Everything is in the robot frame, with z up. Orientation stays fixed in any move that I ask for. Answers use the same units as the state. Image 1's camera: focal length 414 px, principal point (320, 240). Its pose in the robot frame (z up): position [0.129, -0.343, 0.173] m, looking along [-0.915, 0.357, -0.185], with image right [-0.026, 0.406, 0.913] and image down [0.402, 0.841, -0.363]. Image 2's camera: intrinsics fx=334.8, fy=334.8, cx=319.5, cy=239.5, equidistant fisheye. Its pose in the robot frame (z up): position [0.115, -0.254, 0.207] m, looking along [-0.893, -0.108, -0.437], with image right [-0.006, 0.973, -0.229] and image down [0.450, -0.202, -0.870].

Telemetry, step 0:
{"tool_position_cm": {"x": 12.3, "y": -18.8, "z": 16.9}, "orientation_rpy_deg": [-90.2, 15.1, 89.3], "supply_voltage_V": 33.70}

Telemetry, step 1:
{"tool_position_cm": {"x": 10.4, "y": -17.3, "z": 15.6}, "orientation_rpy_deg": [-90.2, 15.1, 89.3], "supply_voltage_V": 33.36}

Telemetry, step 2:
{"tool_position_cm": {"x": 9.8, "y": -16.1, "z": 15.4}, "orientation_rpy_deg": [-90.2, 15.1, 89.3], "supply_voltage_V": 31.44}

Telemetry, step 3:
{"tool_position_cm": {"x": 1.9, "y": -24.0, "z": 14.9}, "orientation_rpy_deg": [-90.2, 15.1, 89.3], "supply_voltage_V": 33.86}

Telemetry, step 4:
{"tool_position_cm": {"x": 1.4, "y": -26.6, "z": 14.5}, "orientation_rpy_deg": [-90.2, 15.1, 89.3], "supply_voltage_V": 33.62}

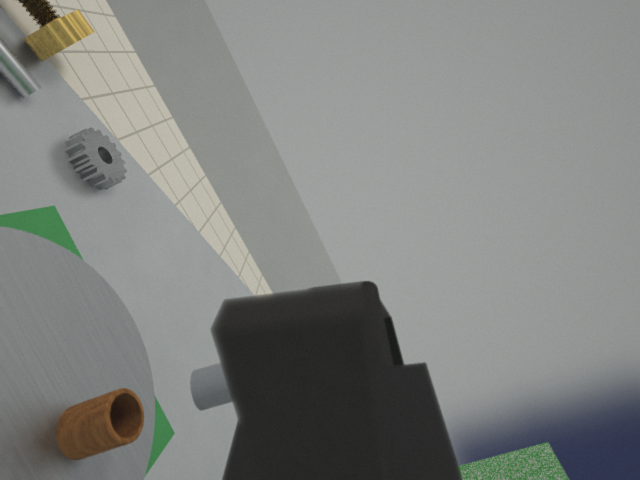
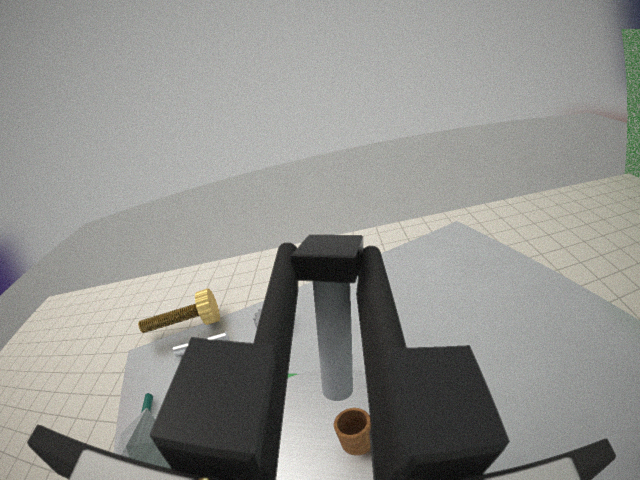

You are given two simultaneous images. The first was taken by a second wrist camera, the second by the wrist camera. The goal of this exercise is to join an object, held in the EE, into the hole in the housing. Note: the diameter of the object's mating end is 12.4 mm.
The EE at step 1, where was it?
{"x": 10.4, "y": -17.3, "z": 15.6}
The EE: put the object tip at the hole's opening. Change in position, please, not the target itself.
{"x": -0.1, "y": 0.1, "z": -2.9}
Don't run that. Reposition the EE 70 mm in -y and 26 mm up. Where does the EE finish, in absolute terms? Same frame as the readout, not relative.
{"x": 1.4, "y": -33.6, "z": 17.1}
